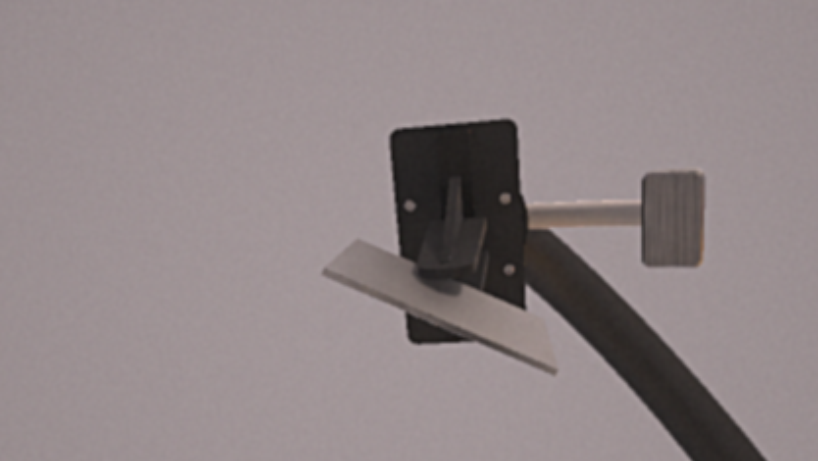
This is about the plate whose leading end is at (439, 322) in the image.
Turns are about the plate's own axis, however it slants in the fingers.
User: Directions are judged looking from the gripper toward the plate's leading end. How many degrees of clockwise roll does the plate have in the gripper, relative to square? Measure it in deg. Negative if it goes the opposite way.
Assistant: -28

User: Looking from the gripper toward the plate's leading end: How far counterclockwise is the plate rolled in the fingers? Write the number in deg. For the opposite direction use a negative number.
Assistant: 28

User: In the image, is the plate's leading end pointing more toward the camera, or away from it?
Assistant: Toward

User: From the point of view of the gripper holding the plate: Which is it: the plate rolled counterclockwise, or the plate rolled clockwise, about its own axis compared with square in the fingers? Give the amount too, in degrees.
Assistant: 28° counterclockwise
